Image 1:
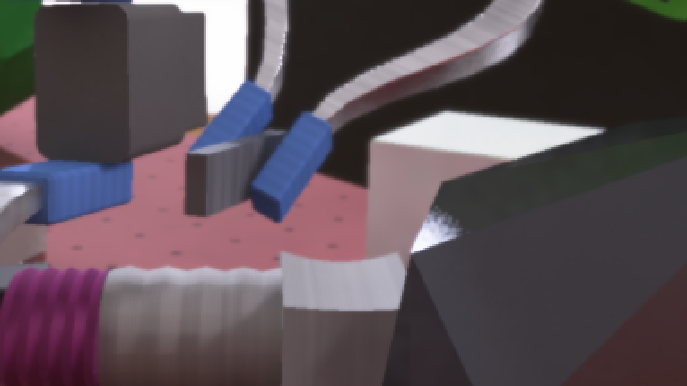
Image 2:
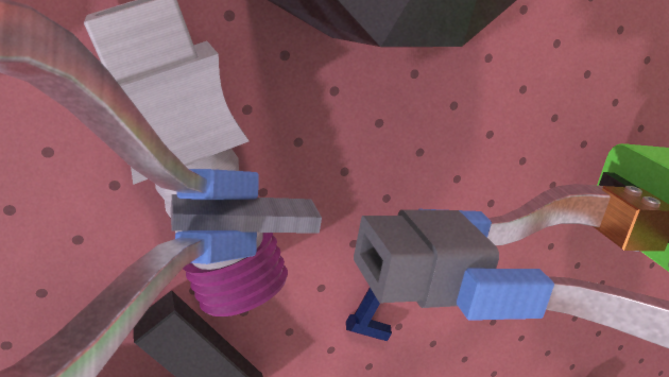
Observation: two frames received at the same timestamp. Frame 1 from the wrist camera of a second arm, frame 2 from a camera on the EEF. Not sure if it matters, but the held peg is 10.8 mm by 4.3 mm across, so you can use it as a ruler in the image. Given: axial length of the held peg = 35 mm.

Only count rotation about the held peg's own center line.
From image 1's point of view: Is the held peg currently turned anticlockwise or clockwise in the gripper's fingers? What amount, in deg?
anticlockwise, 23 deg

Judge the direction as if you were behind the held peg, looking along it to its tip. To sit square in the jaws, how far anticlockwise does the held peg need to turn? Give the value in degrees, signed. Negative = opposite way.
23

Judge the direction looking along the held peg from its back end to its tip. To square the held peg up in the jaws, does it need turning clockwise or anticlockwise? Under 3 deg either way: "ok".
anticlockwise
